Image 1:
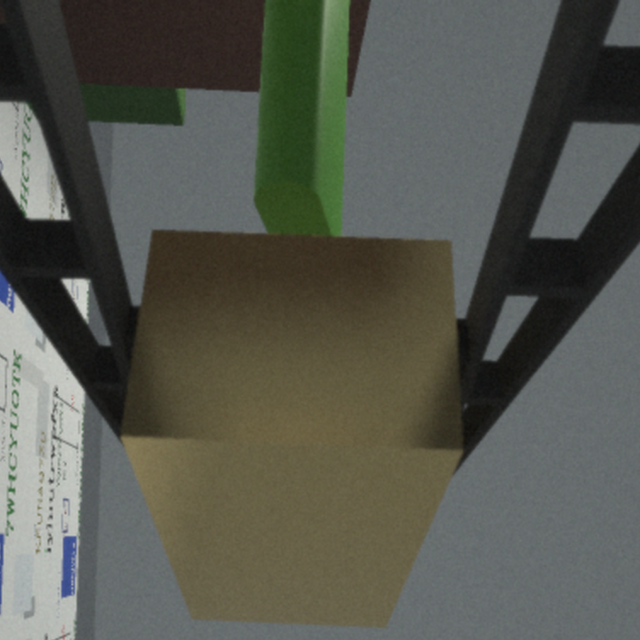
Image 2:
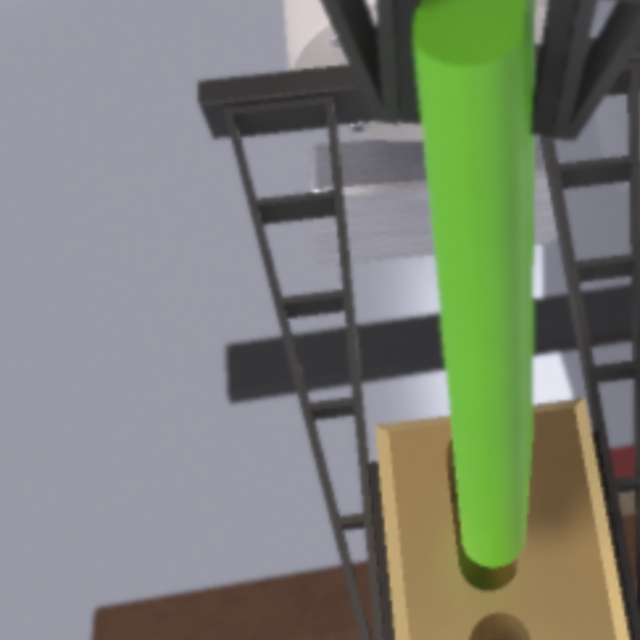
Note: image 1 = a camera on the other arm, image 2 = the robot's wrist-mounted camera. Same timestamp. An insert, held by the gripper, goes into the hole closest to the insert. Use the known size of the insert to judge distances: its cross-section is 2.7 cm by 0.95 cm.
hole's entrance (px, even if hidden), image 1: (314, 310)
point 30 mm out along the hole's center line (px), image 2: (481, 454)
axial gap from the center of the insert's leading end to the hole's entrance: 15 mm
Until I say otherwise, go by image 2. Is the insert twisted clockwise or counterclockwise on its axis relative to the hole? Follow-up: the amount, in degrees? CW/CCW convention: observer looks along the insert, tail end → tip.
13 degrees clockwise
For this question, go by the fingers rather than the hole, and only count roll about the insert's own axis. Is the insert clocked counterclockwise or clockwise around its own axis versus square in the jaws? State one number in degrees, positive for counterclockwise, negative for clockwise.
-1
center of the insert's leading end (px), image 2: (498, 484)
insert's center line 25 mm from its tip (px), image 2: (495, 398)
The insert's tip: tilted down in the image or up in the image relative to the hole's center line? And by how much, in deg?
12 degrees down
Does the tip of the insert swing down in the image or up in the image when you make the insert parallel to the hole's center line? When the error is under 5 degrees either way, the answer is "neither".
up
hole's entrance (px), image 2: (481, 507)
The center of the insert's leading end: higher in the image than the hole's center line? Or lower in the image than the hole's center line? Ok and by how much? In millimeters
0 mm
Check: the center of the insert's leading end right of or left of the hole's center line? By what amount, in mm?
3 mm right
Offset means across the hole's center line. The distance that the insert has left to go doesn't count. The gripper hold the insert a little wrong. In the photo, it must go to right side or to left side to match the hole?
Left side
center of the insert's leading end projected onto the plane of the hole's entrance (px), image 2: (497, 507)
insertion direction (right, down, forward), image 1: [-0.04, 0.91, -0.41]
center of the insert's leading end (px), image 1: (300, 235)
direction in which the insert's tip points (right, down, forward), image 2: [0.02, 0.65, 0.76]
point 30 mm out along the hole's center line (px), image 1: (320, 160)
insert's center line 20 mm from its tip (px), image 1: (305, 121)
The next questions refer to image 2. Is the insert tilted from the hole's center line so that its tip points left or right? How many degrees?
2 degrees right
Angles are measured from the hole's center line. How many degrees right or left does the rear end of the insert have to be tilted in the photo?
2° right.
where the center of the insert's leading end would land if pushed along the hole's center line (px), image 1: (296, 312)
